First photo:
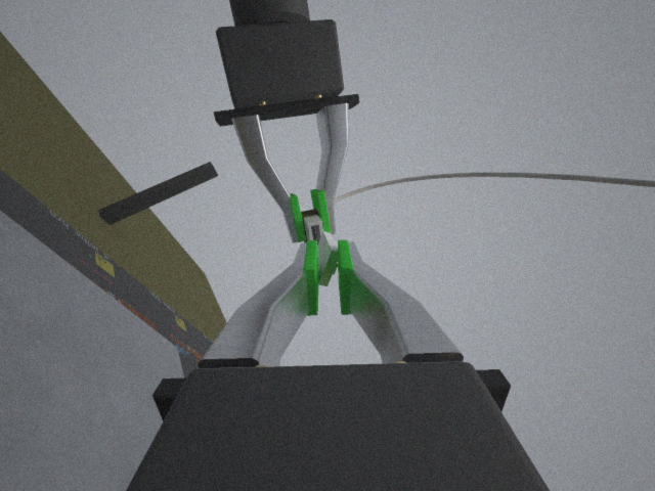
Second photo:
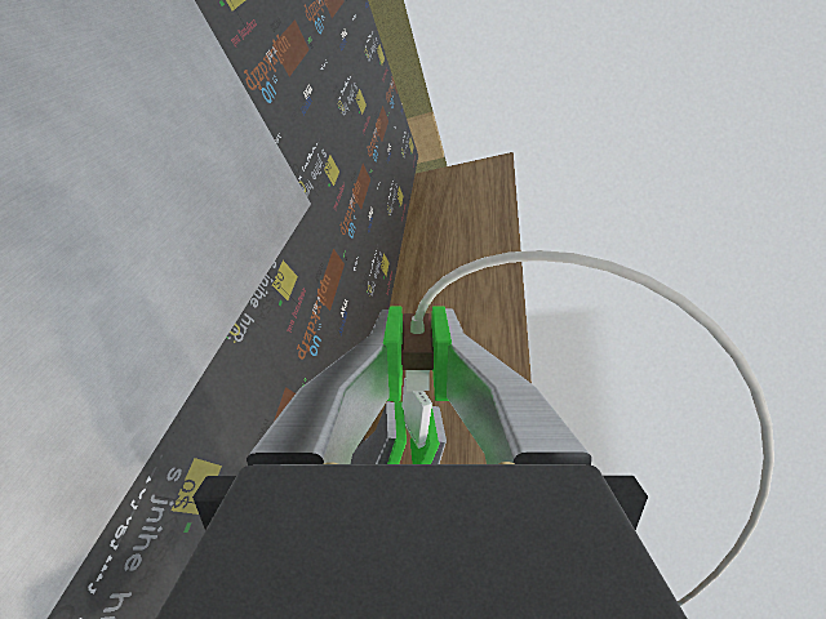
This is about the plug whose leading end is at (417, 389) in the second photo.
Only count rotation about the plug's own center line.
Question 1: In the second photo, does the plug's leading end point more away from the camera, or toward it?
toward

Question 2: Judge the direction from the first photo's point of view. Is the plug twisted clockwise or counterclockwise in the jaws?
clockwise

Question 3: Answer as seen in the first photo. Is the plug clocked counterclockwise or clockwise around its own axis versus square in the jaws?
clockwise

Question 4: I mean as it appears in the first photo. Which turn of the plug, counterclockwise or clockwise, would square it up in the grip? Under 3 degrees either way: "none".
counterclockwise
